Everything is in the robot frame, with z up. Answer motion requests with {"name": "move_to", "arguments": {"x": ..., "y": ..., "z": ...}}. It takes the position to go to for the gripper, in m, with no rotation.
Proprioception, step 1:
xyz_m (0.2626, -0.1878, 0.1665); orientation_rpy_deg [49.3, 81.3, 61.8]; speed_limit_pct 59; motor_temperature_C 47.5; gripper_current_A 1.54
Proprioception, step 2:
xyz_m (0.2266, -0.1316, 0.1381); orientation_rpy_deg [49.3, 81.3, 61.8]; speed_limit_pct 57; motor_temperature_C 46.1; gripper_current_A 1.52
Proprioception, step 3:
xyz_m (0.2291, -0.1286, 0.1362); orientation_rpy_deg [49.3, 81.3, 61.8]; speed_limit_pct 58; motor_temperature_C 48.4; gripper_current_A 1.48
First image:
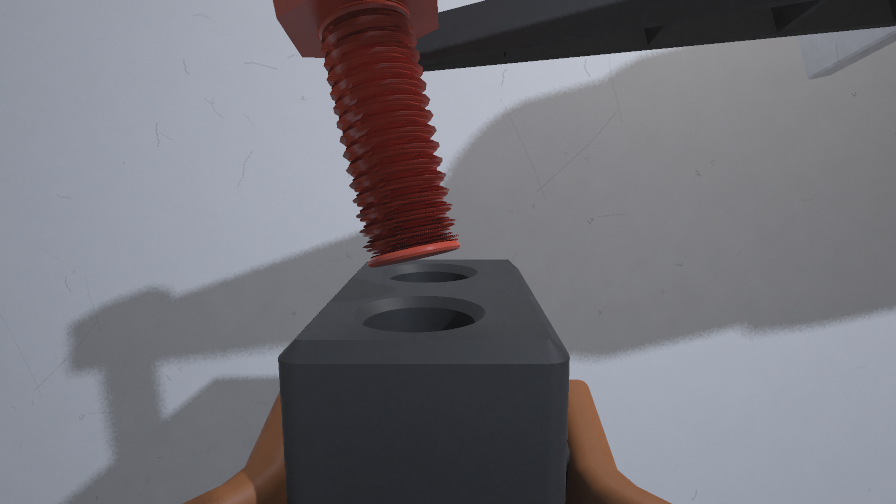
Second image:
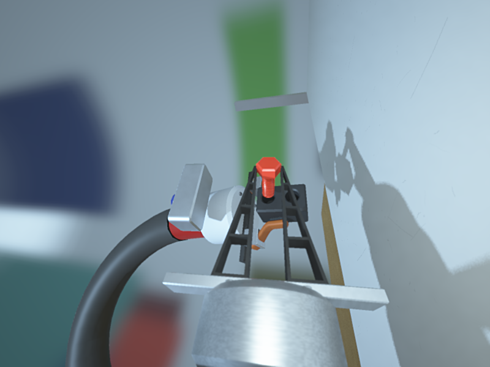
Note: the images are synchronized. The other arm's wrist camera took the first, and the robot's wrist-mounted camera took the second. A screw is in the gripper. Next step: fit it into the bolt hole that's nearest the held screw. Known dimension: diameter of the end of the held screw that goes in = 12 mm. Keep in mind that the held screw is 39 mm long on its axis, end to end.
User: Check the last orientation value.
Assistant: [49.3, 81.3, 61.8]

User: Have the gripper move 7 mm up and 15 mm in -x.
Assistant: {"name": "move_to", "arguments": {"x": 0.2141, "y": -0.1286, "z": 0.1432}}

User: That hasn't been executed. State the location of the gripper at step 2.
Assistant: (0.2266, -0.1316, 0.1381)

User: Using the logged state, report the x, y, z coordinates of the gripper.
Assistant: (0.2291, -0.1286, 0.1362)
